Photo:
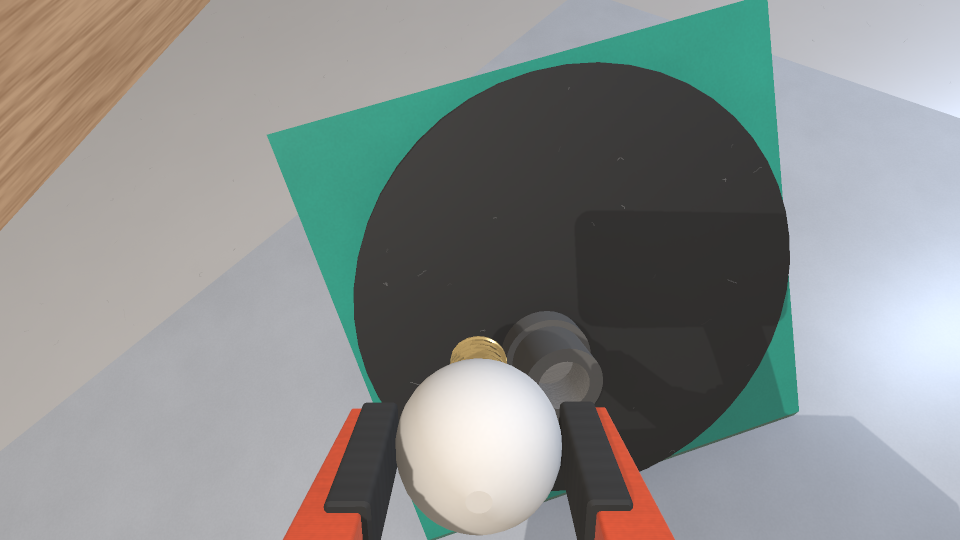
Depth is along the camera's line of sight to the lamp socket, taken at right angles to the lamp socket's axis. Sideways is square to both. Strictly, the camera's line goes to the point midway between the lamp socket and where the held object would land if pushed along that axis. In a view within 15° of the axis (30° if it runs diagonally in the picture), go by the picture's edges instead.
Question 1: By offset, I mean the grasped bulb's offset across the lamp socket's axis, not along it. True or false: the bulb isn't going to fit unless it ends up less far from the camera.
False
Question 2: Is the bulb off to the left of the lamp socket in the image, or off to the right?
It's off to the left.
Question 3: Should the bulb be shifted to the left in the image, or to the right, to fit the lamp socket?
It should be shifted to the right.
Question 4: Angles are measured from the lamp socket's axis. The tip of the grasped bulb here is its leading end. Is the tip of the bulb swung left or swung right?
It's swung right.
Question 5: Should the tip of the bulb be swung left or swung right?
It should be swung left.
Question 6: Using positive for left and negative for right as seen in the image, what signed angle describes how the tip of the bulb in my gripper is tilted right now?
-8°
